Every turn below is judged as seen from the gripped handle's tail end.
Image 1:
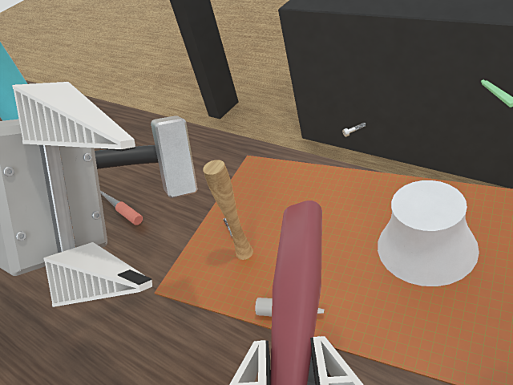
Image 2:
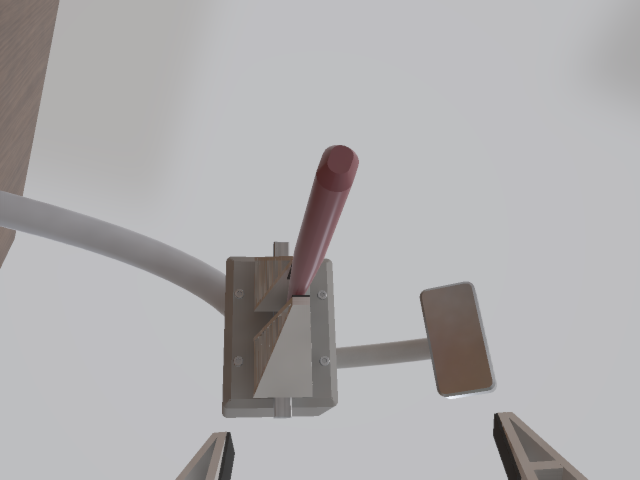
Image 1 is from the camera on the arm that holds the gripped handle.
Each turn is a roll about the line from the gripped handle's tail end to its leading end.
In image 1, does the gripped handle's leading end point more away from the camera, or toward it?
away
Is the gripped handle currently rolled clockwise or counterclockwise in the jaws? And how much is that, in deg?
19 degrees counterclockwise
